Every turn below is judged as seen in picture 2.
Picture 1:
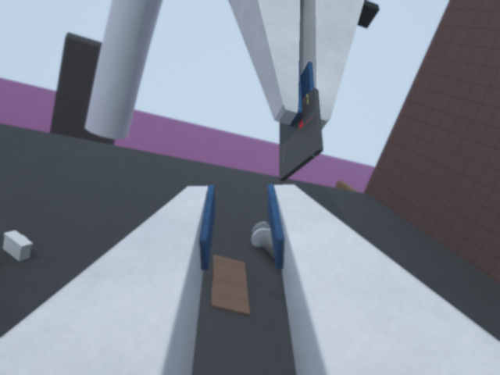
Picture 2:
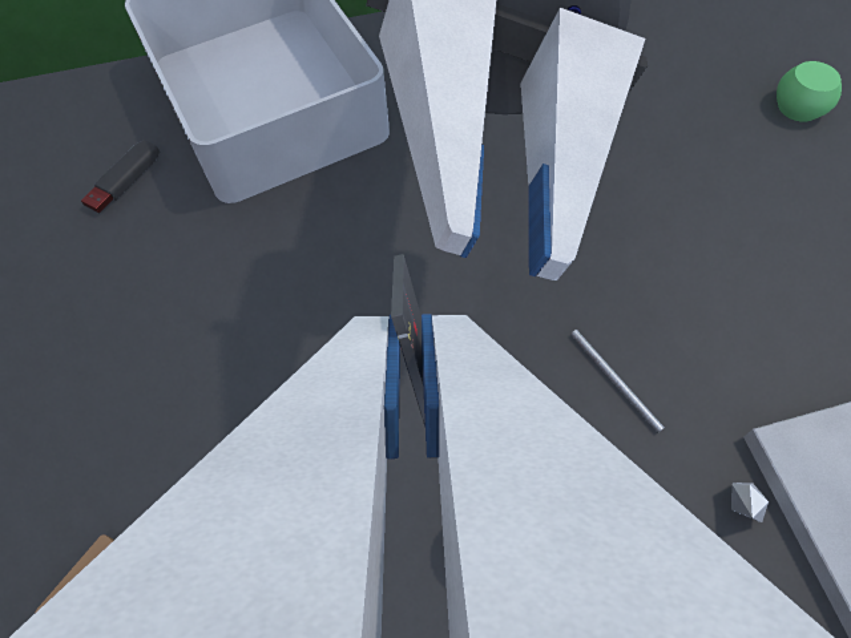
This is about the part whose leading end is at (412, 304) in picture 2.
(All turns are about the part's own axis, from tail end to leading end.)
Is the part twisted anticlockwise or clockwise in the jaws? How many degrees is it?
anticlockwise, 14°
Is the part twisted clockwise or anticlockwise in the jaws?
anticlockwise
